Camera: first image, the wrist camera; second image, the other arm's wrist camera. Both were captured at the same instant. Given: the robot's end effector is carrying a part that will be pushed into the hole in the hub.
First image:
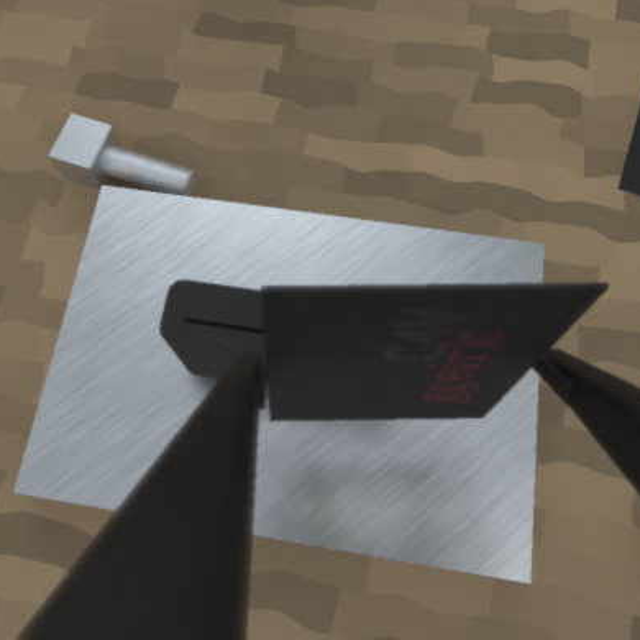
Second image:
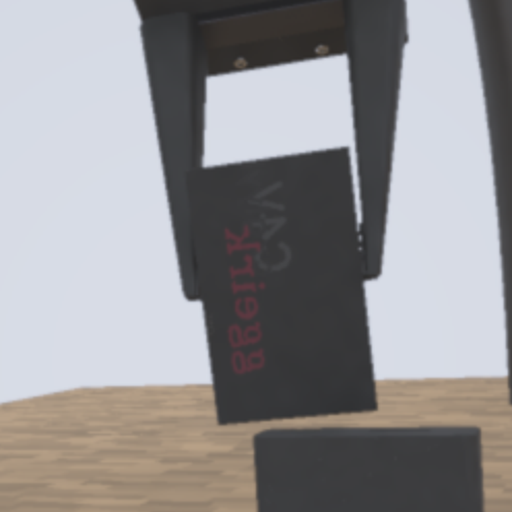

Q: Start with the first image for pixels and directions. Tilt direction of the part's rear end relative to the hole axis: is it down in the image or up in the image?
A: up
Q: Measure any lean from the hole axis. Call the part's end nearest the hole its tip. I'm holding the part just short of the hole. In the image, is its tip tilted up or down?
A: Down
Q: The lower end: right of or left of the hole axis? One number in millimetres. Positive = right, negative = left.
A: 24.1
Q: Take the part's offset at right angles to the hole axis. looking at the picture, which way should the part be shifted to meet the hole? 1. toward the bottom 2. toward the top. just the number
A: 2
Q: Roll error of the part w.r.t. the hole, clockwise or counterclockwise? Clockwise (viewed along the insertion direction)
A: counterclockwise
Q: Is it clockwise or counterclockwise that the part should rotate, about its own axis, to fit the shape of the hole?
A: clockwise
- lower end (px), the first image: [376, 418]
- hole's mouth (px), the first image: [282, 334]
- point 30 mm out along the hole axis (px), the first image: [275, 300]
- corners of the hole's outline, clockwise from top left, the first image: [188, 318], [379, 346], [379, 351], [187, 322]
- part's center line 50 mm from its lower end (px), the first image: [403, 357]
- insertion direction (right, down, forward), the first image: [0.04, 0.40, 0.92]
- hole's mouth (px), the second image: [366, 430]
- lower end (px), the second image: [296, 418]
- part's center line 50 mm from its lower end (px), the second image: [278, 269]
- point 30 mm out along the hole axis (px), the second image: [361, 332]
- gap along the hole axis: 1.6 mm
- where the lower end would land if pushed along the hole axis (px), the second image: [297, 422]
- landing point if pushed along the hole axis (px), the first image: [376, 419]
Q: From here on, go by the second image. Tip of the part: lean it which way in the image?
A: Left
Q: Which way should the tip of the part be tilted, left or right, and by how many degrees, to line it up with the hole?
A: Left, 3 degrees
